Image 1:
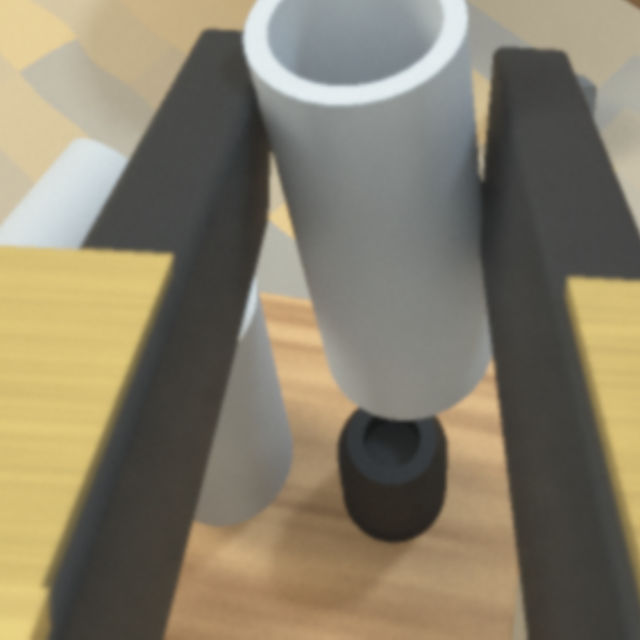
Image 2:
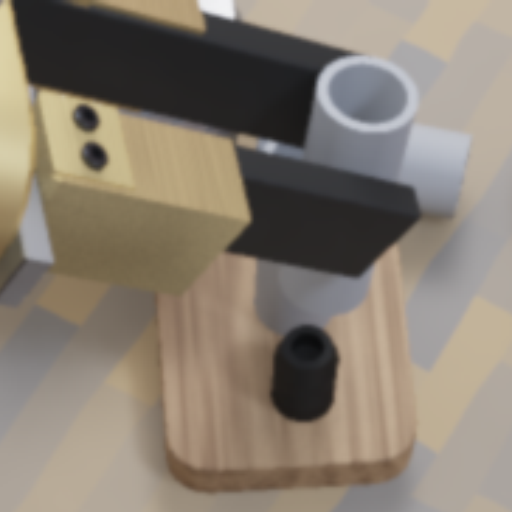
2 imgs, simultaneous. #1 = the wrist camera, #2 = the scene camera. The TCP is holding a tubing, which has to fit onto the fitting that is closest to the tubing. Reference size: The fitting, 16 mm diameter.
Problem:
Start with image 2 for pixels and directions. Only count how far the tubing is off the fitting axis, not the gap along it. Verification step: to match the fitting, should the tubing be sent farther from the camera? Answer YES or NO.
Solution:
YES
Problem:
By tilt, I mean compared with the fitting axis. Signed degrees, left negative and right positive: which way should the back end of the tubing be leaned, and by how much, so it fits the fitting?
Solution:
-5°
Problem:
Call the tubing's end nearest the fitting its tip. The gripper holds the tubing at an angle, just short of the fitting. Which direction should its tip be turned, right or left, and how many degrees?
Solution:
Right, 5 degrees
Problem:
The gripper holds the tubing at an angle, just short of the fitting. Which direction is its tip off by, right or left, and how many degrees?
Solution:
Left, 5 degrees
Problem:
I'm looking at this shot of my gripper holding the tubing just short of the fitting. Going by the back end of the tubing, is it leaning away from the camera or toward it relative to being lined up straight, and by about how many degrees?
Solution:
Away from the camera, 7°
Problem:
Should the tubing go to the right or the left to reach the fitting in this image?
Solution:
The left
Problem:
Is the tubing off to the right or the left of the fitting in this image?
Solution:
The right
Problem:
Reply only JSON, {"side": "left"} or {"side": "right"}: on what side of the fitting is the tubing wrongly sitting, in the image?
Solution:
{"side": "right"}
